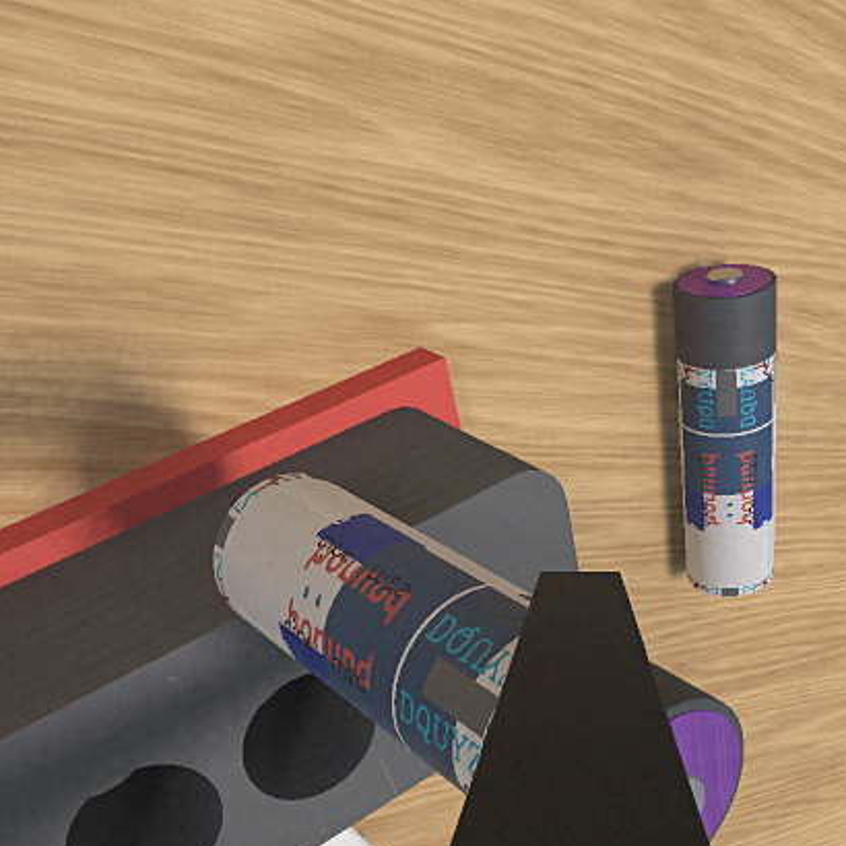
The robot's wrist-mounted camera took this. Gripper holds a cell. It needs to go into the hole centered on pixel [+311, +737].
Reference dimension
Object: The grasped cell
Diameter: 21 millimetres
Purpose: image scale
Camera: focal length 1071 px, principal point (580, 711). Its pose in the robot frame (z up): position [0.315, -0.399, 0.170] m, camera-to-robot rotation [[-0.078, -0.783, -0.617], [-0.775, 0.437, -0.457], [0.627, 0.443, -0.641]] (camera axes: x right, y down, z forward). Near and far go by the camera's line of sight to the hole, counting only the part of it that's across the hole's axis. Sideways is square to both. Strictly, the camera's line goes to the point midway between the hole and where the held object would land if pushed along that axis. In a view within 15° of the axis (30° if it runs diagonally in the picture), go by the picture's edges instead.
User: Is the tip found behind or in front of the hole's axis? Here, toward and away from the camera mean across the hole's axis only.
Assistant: In front
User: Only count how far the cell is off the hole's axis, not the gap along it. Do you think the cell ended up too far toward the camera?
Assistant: Yes
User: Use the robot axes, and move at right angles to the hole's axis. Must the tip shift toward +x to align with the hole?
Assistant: No
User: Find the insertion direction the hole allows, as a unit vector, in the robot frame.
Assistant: [0.00, 0.00, -1.00]
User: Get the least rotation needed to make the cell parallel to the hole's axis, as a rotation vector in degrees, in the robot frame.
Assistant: [-2, 0, 0]
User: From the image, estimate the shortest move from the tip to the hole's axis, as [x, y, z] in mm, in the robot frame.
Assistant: [-30.5, 3.7, 0.0]
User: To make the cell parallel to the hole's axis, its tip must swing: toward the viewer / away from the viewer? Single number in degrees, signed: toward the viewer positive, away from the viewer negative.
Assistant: -1
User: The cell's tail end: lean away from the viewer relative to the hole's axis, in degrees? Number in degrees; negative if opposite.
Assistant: 1
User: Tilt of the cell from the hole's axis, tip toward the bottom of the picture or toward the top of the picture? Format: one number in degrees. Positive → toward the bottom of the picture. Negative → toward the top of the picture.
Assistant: 2
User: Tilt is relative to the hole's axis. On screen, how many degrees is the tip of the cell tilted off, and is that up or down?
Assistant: 2°, down
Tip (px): (289, 551)
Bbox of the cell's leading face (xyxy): [212, 472, 358, 625]
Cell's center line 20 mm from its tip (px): (370, 606)
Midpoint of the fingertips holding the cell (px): (580, 706)
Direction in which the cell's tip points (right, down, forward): [-0.66, -0.42, 0.63]
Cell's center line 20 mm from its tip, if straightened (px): (365, 609)
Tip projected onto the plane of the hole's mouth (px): (282, 546)
